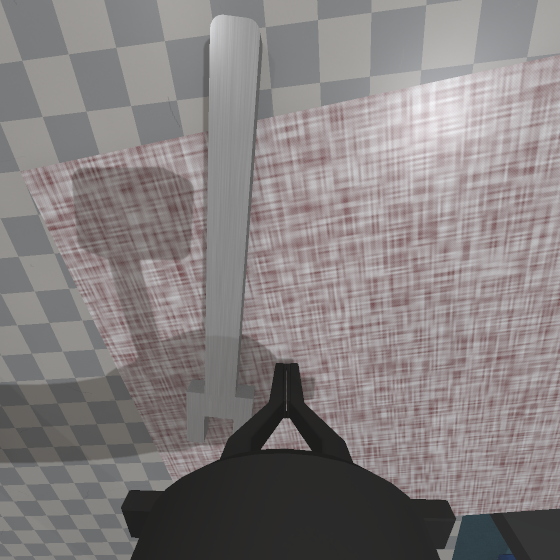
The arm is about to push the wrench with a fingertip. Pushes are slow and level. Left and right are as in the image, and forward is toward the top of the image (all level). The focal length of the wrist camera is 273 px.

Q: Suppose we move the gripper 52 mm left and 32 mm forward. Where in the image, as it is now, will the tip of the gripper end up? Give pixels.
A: (191, 322)

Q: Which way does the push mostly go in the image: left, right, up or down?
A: left

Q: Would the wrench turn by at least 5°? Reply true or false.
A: true

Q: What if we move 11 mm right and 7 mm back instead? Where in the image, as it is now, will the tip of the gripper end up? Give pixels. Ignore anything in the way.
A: (304, 381)

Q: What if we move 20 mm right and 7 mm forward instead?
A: (322, 361)
